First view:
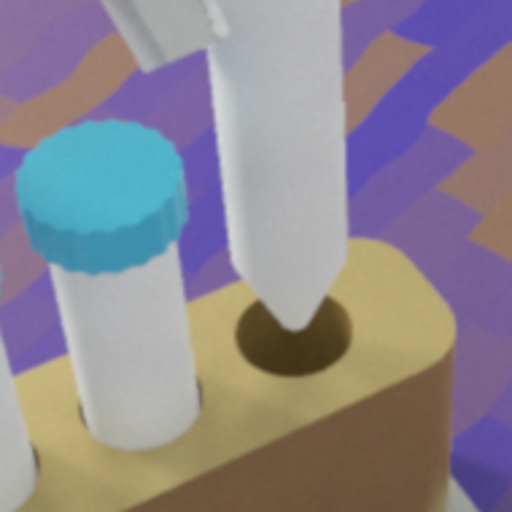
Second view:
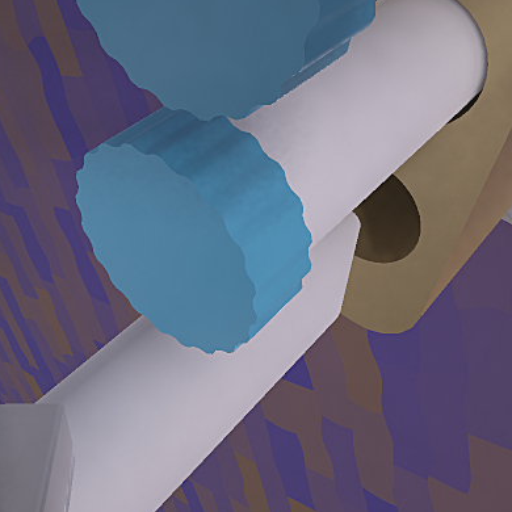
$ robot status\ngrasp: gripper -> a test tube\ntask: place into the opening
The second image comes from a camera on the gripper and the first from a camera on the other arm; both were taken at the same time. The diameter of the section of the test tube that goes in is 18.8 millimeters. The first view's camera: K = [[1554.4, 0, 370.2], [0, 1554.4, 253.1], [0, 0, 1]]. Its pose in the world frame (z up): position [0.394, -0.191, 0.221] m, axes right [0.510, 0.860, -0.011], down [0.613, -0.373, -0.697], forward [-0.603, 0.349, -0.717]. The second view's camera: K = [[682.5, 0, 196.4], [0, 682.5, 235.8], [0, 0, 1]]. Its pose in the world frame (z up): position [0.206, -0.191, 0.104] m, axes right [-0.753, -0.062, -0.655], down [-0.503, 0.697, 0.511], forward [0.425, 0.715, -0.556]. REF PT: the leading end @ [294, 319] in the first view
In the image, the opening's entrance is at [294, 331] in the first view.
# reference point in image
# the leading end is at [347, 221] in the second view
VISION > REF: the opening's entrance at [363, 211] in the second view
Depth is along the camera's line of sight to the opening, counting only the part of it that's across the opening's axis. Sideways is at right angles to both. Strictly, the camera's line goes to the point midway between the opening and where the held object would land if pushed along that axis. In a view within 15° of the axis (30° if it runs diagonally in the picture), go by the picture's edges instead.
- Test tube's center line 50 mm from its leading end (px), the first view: [278, 91]
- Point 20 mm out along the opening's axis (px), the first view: [288, 250]
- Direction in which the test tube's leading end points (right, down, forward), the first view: [0.01, 0.70, 0.72]
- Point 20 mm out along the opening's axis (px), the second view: [294, 276]
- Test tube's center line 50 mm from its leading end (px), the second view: [131, 422]
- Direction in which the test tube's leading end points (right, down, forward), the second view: [0.66, -0.51, 0.56]
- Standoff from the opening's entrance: 3.9 mm
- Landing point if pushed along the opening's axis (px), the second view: [360, 209]
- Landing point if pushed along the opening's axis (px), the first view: [295, 334]
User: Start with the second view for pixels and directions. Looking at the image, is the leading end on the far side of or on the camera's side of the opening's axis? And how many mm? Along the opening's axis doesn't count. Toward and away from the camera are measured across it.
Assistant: Far side, 0.2 mm
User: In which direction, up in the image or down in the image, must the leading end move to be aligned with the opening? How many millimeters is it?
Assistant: Down, 0.7 mm
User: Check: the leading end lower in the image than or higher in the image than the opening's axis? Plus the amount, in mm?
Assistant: Higher, 0.7 mm
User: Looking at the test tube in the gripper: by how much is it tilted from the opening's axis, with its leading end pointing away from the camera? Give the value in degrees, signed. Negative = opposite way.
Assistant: 0
